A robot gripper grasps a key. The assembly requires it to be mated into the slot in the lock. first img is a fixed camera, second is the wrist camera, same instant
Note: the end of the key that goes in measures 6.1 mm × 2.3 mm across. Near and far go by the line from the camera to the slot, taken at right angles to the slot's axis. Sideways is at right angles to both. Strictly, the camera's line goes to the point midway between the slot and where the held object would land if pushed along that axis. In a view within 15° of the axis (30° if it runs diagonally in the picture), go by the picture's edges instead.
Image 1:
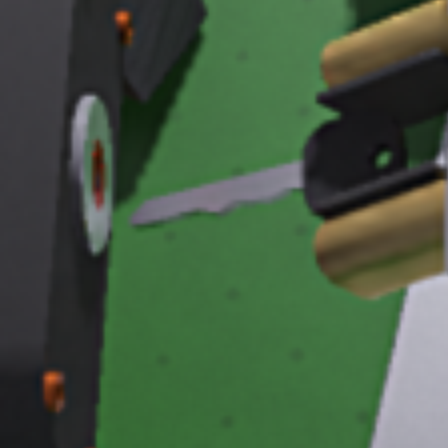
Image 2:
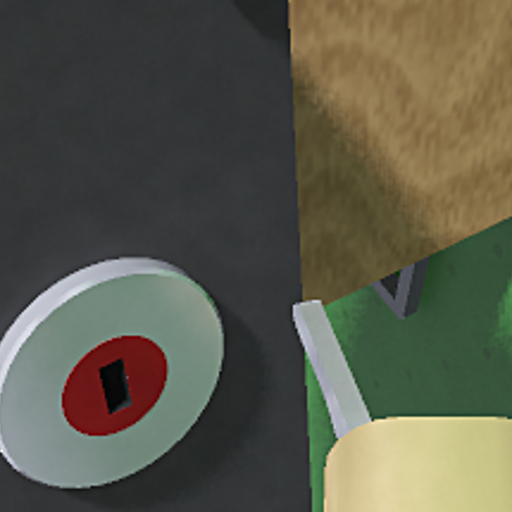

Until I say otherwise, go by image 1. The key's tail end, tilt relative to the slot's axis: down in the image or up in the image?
up
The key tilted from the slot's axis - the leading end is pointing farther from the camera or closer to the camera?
farther
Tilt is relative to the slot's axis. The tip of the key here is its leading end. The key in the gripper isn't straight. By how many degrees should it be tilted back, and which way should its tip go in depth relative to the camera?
16.3°, tip toward the camera
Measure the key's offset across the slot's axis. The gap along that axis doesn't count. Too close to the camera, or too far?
Too far.
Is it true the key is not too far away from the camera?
No
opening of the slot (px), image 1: (98,174)
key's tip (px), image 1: (133,223)
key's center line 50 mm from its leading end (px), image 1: (393,156)
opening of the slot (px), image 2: (115,387)
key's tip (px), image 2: (303,309)
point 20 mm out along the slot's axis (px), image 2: (220,510)
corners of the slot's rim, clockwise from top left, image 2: (98,368), (122,357), (132,404), (109,415)
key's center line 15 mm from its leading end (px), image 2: (341,401)
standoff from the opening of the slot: 2 mm
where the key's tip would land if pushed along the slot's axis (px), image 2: (291,297)
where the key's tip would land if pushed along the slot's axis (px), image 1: (120,223)
